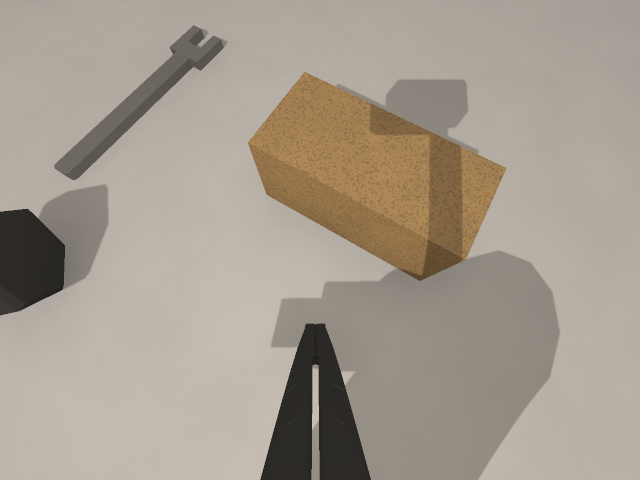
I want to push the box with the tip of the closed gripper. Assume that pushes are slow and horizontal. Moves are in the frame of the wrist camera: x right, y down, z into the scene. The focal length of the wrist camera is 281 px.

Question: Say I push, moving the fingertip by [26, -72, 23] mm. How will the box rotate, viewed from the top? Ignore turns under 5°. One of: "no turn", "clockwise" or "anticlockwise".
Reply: no turn

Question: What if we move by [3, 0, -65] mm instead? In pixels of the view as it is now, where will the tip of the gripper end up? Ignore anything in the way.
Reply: [321, 387]

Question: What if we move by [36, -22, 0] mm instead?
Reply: [378, 289]
